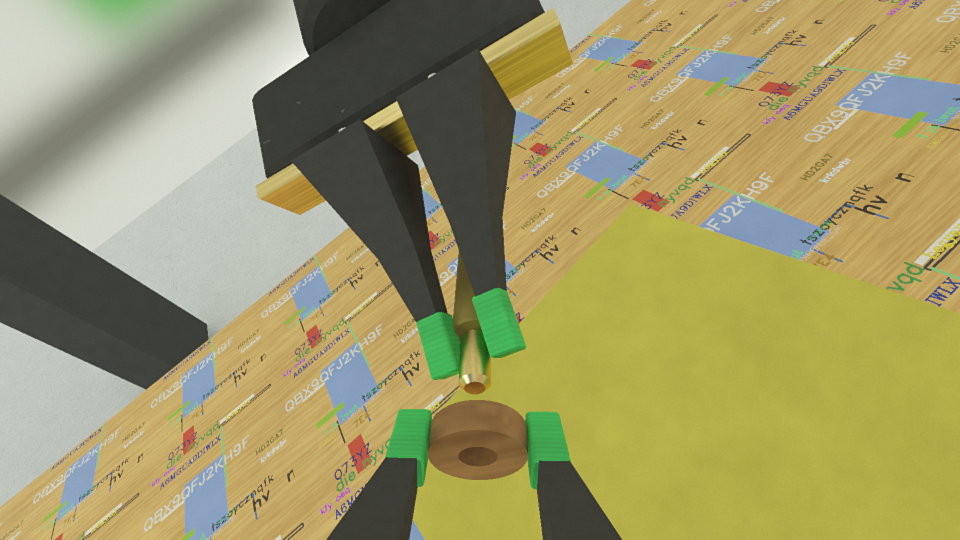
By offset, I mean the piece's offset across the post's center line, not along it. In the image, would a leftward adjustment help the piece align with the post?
Yes
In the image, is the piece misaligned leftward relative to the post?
No
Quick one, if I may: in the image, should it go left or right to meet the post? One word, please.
left
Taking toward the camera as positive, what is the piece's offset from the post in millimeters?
-3.4 mm
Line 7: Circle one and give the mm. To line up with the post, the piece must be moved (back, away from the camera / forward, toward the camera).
Forward, toward the camera, 3.4 mm
